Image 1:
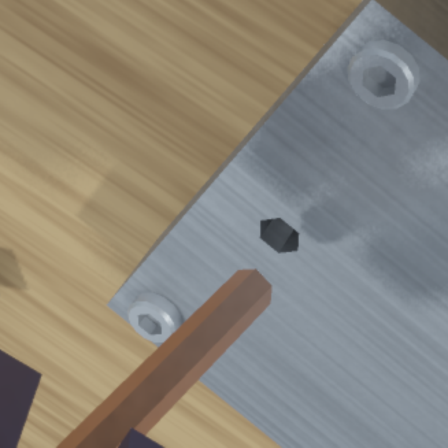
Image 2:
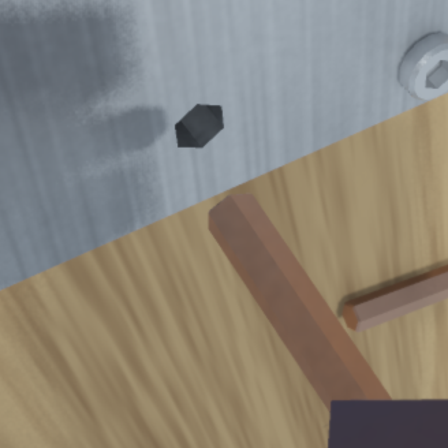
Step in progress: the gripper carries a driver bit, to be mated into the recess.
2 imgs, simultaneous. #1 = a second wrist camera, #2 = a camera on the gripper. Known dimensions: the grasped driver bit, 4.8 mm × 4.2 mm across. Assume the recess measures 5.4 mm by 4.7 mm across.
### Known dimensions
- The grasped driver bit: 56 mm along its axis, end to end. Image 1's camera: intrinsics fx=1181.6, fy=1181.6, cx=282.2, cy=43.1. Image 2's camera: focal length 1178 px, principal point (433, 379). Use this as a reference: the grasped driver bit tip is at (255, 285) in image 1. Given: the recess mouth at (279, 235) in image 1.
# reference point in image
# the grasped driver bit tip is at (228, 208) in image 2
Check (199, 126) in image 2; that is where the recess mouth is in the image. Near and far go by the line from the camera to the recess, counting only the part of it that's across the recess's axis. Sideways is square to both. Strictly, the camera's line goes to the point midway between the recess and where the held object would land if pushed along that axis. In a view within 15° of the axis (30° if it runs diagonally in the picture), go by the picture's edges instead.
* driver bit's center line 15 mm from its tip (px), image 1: (169, 372)
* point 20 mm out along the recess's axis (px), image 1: (196, 363)
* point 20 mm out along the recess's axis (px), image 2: (320, 278)
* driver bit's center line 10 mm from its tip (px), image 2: (289, 300)
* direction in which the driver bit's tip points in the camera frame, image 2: [-0.55, -0.79, 0.27]
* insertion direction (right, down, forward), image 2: [-0.57, -0.71, 0.41]
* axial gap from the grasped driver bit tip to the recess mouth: 9.9 mm
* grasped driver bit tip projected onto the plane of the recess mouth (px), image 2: (171, 135)
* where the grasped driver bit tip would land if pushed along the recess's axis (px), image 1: (294, 225)
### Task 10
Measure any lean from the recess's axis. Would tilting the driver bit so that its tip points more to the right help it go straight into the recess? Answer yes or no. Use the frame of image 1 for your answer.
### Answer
no
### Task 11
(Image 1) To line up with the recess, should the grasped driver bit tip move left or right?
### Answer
left
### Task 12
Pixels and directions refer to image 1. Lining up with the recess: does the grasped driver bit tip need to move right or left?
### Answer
left
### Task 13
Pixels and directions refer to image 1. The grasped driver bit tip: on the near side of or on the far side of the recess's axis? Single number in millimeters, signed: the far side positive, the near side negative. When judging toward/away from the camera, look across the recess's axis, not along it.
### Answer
-2.7
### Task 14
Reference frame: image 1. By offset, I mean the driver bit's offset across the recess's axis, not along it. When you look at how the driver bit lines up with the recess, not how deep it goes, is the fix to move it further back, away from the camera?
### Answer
Yes
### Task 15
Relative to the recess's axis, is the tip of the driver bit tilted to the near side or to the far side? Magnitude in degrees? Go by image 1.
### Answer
far side, 2°
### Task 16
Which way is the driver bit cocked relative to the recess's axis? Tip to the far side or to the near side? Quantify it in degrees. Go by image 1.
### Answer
far side, 2°
